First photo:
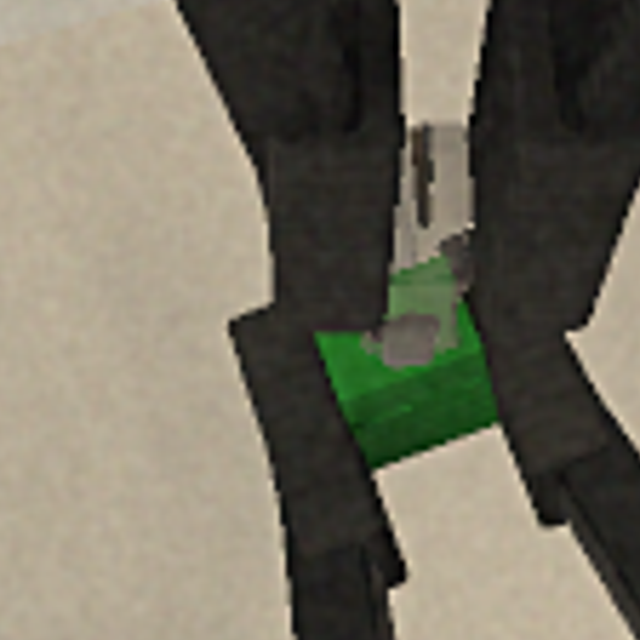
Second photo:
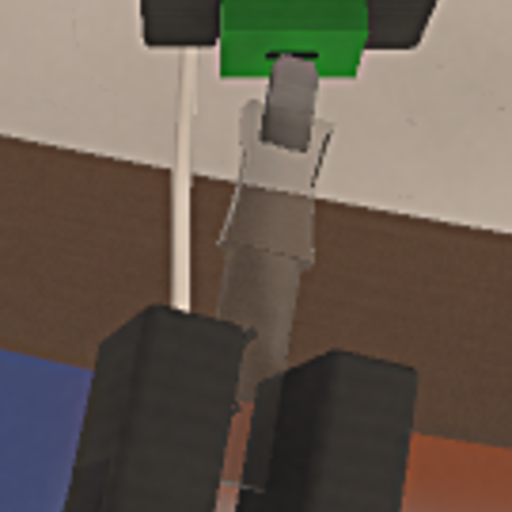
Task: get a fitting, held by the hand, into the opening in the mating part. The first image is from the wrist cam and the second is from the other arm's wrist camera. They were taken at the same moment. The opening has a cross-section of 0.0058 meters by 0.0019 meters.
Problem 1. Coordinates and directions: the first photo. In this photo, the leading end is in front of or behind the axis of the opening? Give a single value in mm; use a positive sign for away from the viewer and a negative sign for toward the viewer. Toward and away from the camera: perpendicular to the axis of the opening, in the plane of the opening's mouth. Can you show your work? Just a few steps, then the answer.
The first photo: leading end at x=406, y=362, opening at x=392, y=327
The second photo: leading end at x=297, y=60, opening at x=292, y=55
Let g be the gap along the axis, d the offset away from the first photo's camera, and s the offset to the right in the first photo
s ≈ 0.2 mm
In the first photo it looks -3.6 mm out along the axis: 0.39 g + 0.92 d = -3.6
In the second photo it looks 0.5 mm out along the axis: 0.89 g + 0.45 d - 0.06 s = 0.5
Solving: g = 3.3 mm, d = -5.3 mm
Final answer: -5.3
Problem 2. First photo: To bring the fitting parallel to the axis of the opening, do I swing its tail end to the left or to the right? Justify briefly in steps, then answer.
Leading end at x=406, y=362
30 mm back along its center line: x=427, y=215
If it were straight, that would be at x=360, y=232
The difference has a component of 68.2 px to the right
At about 12.42 px/mm, that's 68.2 / 12.42 = 5.5 mm
Its tail end leans asin(5.5 / 30) = 11° that way, so its leading end points to the left
Final answer: left
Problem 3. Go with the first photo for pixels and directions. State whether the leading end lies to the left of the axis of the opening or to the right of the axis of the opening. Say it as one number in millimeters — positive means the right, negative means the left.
0.2
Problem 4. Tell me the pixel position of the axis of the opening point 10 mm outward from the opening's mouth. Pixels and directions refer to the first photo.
x=378, y=288
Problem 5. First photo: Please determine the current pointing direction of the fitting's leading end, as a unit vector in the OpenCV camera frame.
[0.00, 0.39, 0.92]
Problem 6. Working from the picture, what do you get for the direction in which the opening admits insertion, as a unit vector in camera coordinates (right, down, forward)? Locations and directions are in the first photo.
[0.18, 0.35, 0.92]
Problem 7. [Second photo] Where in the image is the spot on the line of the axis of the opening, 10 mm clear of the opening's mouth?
x=295, y=143
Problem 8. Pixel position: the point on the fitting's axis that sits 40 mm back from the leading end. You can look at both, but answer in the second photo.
x=229, y=457
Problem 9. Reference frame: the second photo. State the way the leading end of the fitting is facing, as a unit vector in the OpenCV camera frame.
[0.18, -0.87, 0.45]
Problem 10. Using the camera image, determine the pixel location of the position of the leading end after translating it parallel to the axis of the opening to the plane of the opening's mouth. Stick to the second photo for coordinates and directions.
x=295, y=32
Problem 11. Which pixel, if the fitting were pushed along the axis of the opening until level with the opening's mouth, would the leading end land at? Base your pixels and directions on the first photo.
x=410, y=374
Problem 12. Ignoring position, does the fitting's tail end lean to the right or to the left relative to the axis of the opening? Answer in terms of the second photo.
left
